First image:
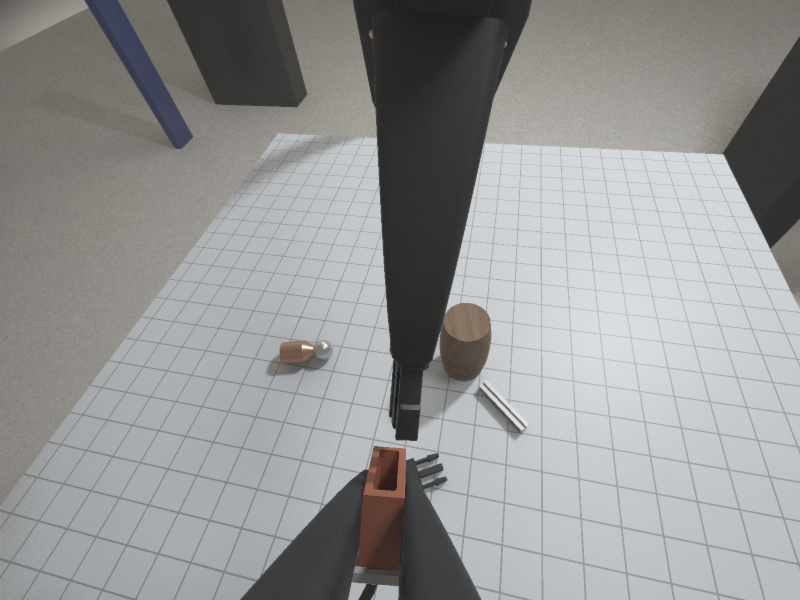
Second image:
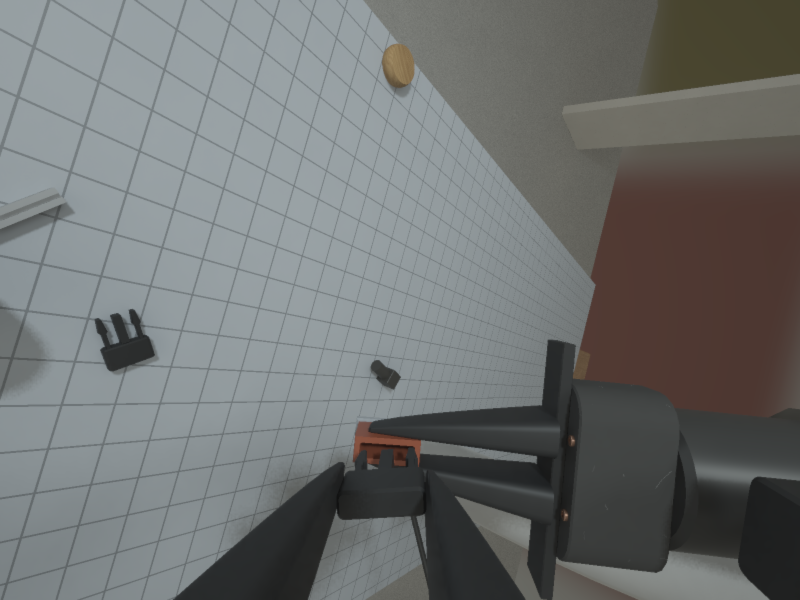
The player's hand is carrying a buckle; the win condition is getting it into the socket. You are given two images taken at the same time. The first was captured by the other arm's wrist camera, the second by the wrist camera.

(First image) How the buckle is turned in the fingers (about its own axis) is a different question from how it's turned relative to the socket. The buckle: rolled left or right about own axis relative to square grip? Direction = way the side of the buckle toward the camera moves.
right
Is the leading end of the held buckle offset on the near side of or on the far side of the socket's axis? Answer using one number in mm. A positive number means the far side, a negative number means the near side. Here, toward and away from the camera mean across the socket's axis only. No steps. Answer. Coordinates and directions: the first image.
-0.2
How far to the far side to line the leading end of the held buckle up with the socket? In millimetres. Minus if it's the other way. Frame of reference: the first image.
0.2
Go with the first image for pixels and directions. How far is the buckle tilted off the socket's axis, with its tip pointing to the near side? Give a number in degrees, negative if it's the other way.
3.0
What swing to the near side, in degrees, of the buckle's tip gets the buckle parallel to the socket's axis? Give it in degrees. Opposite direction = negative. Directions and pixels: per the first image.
-3.0
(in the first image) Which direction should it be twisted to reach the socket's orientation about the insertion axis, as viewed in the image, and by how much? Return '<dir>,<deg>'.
clockwise,8.5
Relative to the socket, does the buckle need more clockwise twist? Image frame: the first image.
Yes.
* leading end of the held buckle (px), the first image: x=402, y=426
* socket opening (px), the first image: x=387, y=468
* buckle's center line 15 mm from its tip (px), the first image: x=405, y=383
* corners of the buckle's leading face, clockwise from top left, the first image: x=388, y=415, x=407, y=415, x=417, y=440, x=395, y=440
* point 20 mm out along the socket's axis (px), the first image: x=391, y=412
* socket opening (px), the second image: x=387, y=452
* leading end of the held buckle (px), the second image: x=387, y=456
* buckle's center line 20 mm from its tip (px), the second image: x=385, y=477
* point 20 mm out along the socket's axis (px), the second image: x=386, y=470
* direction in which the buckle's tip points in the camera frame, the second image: [0.00, 0.00, 1.00]
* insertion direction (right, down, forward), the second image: [-0.05, 0.00, 1.00]
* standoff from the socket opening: 15.2 mm
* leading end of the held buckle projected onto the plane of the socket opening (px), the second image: x=388, y=444
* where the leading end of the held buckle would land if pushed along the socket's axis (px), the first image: x=398, y=469
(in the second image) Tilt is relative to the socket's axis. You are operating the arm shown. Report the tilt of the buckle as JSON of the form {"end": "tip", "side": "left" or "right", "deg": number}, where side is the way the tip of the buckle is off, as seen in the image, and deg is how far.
{"end": "tip", "side": "right", "deg": 2.9}
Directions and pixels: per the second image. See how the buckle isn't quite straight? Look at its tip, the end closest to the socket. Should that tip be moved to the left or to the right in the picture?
Left
